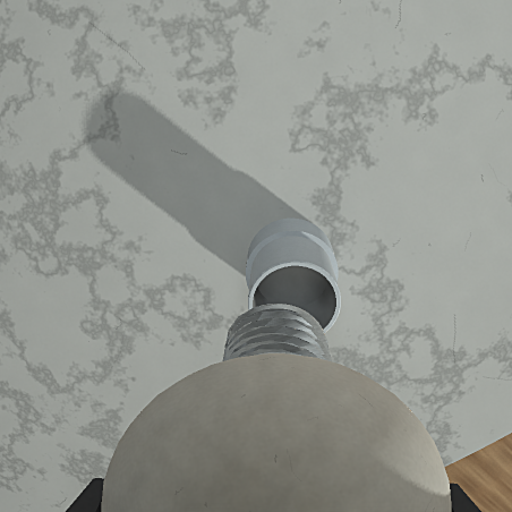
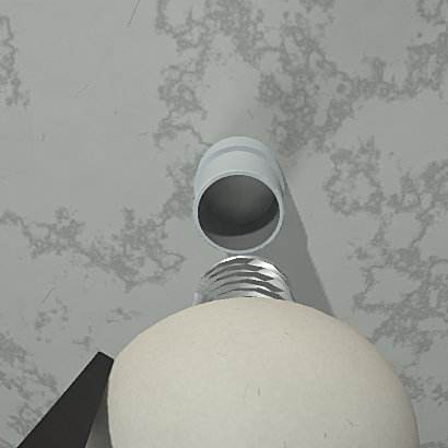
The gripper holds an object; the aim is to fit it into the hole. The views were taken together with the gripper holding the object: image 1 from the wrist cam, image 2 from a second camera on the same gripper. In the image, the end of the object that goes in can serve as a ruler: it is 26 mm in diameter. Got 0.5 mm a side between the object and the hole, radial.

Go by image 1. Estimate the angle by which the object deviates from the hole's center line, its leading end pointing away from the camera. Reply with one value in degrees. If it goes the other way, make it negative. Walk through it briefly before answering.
If it were straight, the object would be seen about 29° from end-on
It's seen about 30° from end-on
Its back end leans 30 - 29 = 1° away from the camera, so its leading end points toward the camera
=> -1
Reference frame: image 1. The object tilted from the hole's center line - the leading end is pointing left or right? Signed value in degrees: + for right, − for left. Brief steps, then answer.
Leading end at (276, 345)
50 mm back along its center line: (276, 479)
If it were straight, that would be at (278, 476)
The difference has a component of 2.0 px left
At about 5.87 px/mm, that's 2.0 / 5.87 = 0.3 mm
Its back end leans asin(0.3 / 50) = 0° that way
=> 0
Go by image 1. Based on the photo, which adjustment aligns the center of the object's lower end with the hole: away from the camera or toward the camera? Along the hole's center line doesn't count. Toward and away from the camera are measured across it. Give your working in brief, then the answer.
Image 1: leading end at (276, 345), hole at (294, 304)
Image 2: leading end at (244, 295), hole at (238, 213)
Let g be the gap along the axis, d the offset away from image 1's camera, and s the offset to the right in image 1
s ≈ -5.7 mm
In image 1 it looks 10.4 mm out along the axis: 0.41 g + 0.91 d + 0.03 s = 10.4
In image 2 it looks 22.2 mm out along the axis: 0.34 g - 0.83 d - 0.44 s = 22.2
Solving: g = 41.1 mm, d = -6.9 mm
=> Away
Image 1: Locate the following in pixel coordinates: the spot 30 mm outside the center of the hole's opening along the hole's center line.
(298, 348)
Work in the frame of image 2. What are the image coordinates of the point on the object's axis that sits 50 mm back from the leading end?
(249, 419)
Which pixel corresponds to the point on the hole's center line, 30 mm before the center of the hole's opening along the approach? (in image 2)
(238, 250)
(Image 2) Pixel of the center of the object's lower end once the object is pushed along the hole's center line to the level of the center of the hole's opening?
(243, 238)
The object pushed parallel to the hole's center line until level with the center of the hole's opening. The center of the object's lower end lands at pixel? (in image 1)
(275, 285)
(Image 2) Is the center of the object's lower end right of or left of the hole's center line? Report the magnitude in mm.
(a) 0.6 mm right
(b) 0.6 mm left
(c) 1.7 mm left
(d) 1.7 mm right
d
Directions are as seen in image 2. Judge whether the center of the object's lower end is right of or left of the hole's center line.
Right
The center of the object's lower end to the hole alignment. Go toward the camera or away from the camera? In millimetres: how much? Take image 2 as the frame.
Toward, 8.8 mm
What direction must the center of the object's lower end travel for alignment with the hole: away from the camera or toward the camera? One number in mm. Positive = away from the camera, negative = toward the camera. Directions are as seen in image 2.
-8.8
